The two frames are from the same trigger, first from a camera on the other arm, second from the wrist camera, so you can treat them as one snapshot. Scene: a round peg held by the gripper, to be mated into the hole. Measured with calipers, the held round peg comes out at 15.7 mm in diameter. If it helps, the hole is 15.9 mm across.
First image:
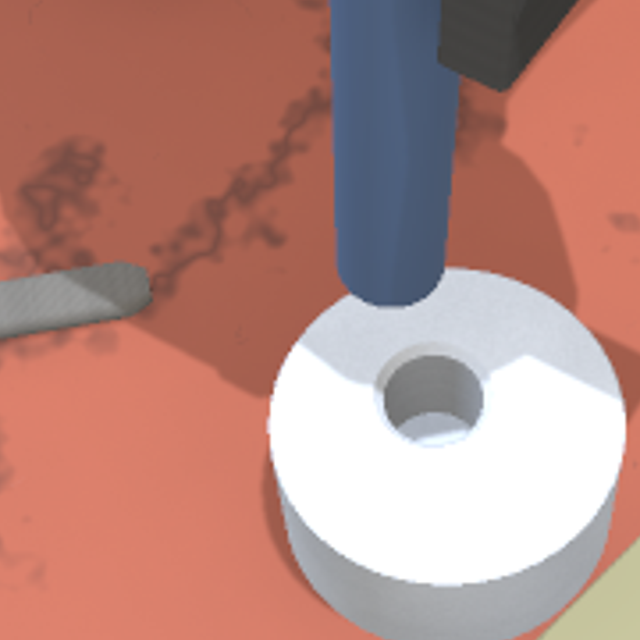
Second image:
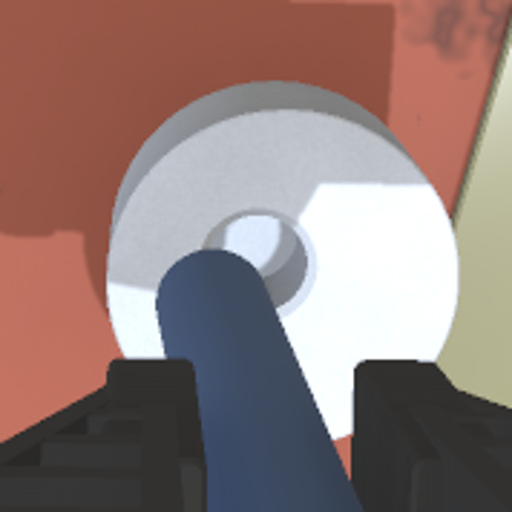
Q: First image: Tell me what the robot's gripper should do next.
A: Tilt the round peg's rear end 3 degrees to the left, pivoting on its tip. Shift the round peg 5.7 mm to the right and 6.6 mm nearer to the camera. Then push it straight in.
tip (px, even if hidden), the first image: (390, 266)
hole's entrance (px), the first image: (433, 394)
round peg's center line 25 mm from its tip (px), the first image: (393, 161)
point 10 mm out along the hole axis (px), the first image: (432, 360)
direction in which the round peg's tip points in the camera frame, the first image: [-0.05, 0.30, 0.95]
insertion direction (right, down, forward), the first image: [0.00, 0.33, 0.95]
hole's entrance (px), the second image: (257, 266)
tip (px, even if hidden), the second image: (210, 299)
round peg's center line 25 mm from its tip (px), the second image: (229, 359)
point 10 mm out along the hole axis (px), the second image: (261, 285)
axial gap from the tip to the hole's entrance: 25.3 mm
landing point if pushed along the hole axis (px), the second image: (204, 250)
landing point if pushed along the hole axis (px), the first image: (396, 359)
